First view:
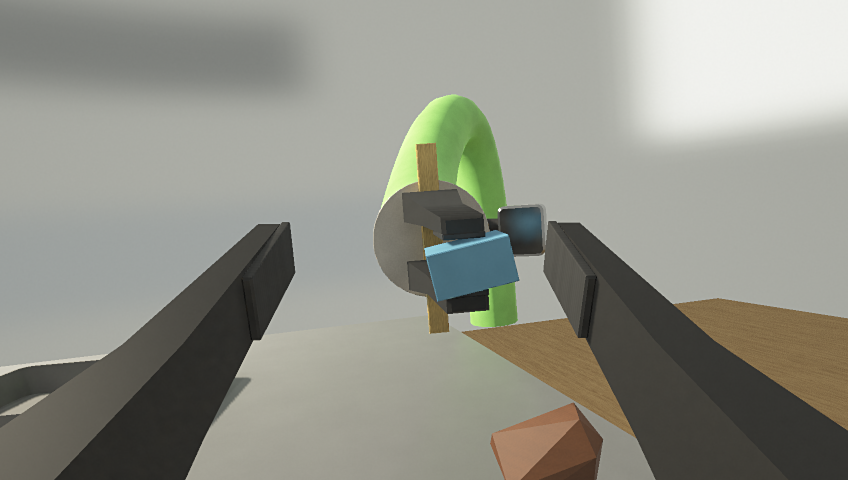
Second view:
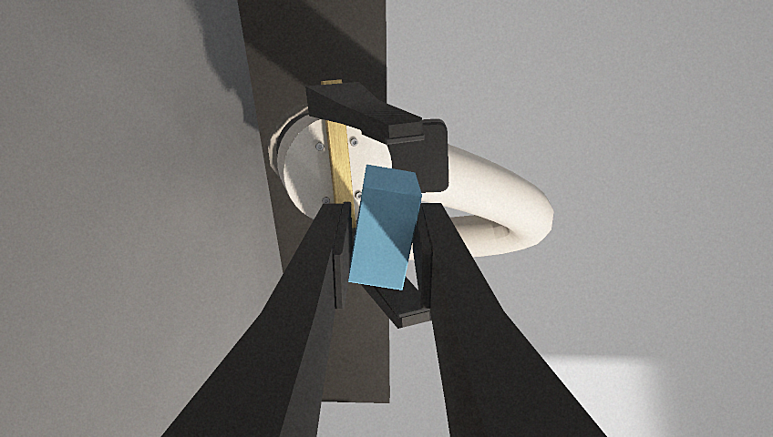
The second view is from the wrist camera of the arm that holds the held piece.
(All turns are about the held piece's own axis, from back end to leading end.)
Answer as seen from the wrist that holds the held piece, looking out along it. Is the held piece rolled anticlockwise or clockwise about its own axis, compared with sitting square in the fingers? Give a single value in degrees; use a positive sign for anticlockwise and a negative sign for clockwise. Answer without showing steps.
-10.1
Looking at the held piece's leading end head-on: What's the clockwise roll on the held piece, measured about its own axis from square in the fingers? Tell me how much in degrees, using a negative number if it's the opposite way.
-10.1
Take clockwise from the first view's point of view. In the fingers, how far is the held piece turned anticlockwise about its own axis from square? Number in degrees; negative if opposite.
+10.1
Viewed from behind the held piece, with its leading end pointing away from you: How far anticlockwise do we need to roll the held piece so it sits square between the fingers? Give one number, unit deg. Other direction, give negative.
+10.1
